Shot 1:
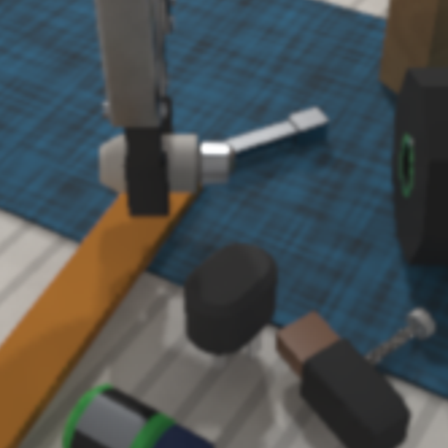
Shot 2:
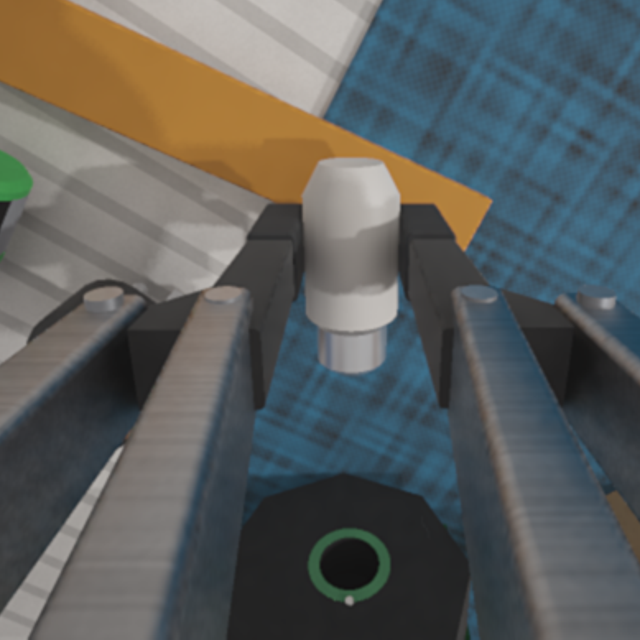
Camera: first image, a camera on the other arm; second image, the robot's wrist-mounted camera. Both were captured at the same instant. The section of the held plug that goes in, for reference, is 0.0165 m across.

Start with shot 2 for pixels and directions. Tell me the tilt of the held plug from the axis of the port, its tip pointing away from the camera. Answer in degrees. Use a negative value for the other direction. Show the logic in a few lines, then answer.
If it were straight, the held plug would be seen about 59° from end-on
It's seen about 59° from end-on
Its rear end leans 59 - 59 = 0°
So: 0
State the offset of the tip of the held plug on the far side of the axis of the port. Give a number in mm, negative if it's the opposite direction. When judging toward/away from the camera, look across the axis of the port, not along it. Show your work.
Shot 2: tip at x=351, y=363, port at x=349, y=562
Shot 1: tip at x=234, y=164, port at x=406, y=165
Let g be the gap along the axis, d the offset away from shot 2's camera, and s the offset to the right in shot 2
s ≈ 0.9 mm
In shot 2 it looks 41.1 mm out along the axis: 0.65 g + 0.76 d = 41.1
In shot 1 it looks 61.4 mm out along the axis: 0.98 g + 0.12 d + 0.14 s = 61.4
Solving: g = 62.4 mm, d = 0.7 mm
So: 0.7
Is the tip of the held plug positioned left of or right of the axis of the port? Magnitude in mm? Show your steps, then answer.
Tip at x=351, y=363, port at x=349, y=562
Gap along the axis ≈ 62.3 mm
Pushed straight in, it lands at x=352, y=560
Its miss has a component of 3.1 px right
Scale that way ≈ 3.61 px/mm
Offset = 3.1 / 3.61 = 0.9 mm
So: Right, 0.9 mm
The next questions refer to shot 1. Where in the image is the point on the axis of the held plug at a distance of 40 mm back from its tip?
x=124, y=164
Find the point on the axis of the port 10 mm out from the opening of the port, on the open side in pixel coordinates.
x=379, y=165
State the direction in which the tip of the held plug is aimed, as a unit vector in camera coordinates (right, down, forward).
[1.00, 0.00, -0.01]
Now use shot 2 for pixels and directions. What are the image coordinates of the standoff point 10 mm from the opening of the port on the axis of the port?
x=349, y=534
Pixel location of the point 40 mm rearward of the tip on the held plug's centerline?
x=351, y=200
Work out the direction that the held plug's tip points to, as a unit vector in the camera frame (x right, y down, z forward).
[0.00, 0.95, 0.31]
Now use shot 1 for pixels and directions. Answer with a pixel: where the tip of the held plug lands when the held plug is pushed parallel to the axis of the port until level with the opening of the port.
x=406, y=164
